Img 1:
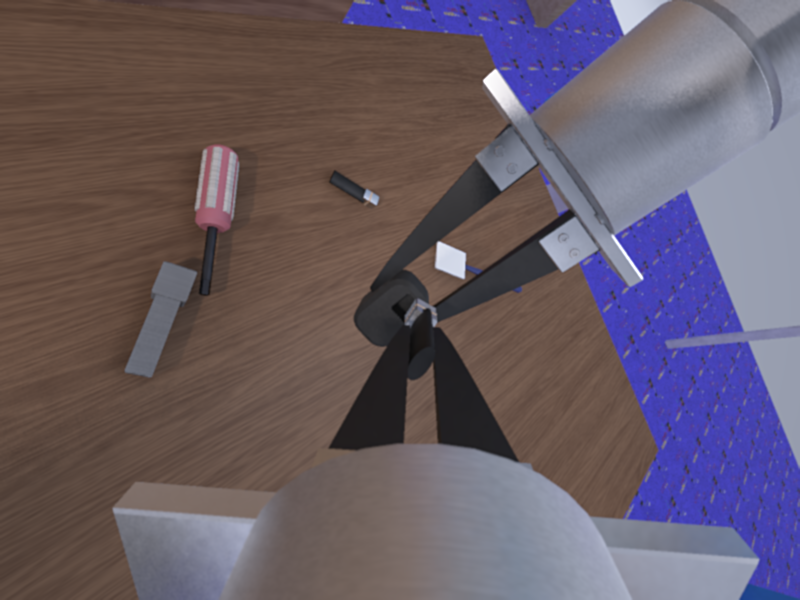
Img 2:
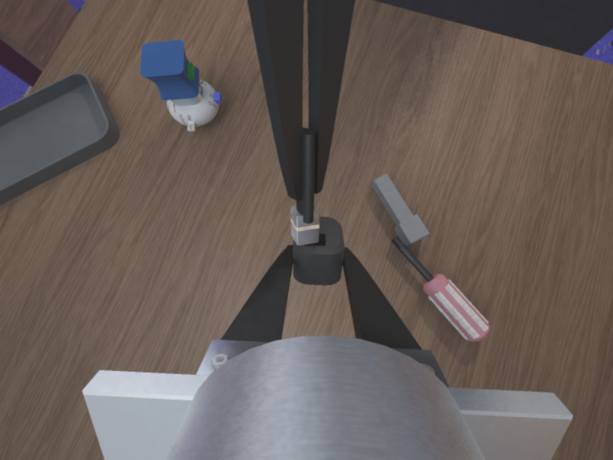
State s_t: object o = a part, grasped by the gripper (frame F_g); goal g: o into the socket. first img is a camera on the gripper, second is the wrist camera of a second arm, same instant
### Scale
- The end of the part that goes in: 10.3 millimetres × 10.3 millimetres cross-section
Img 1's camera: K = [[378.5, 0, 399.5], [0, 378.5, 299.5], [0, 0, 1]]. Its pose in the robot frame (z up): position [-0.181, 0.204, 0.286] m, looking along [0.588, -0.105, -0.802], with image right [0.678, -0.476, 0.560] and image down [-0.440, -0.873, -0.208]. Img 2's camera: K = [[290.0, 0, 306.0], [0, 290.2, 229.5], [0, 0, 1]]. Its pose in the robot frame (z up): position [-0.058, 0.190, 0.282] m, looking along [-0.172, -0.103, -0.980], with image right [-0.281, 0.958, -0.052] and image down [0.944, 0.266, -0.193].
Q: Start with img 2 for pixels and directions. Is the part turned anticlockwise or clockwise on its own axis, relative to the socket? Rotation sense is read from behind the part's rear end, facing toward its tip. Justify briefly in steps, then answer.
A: Across its tip, its midline runs from (294, 240) to (315, 236)
Matched to the socket, that would run from (293, 238) to (315, 238)
So it's rolled about 19° anticlockwise
So: anticlockwise

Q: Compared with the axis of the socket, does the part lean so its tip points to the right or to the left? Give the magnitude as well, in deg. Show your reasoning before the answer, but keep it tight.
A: Tip at (304, 238)
30 mm back along its center line: (304, 174)
If it were straight, that would be at (307, 174)
The difference has a component of 2.2 px to the left
At about 2.5 px/mm, that's 2.2 / 2.5 = 0.9 mm
Its rear end leans asin(0.9 / 30) = 2° that way, so its tip points to the right
So: 2 degrees right

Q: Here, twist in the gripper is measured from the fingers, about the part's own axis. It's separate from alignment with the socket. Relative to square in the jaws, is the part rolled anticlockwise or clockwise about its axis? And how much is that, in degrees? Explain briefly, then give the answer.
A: Across its tip, its midline runs from (294, 240) to (315, 236)
Square in the fingers, that would run from (296, 242) to (312, 234)
So it's rolled about 27° clockwise
So: 27 degrees clockwise

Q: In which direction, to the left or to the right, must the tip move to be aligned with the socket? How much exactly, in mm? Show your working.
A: Tip at (304, 238), socket at (313, 238)
Gap along the axis ≈ 2.9 mm
Pushed straight in, it lands at (304, 243)
Its miss has a component of 8.9 px to the left
Scale that way ≈ 2.16 px/mm
Offset = 8.9 / 2.16 = 4.1 mm
So: 4.1 mm right

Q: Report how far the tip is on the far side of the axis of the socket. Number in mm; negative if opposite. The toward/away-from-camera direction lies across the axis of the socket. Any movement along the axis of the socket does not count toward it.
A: -4.7

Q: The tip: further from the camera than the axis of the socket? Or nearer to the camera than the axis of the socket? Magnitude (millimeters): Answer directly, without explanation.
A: 4.7 mm nearer
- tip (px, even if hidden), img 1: (420, 312)
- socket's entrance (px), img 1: (407, 309)
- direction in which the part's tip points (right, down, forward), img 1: [0.05, -0.34, 0.94]
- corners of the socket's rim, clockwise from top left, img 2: (302, 232), (325, 233), (325, 245), (301, 244)
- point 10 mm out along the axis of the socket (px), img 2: (314, 220)
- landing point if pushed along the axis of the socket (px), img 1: (420, 309)
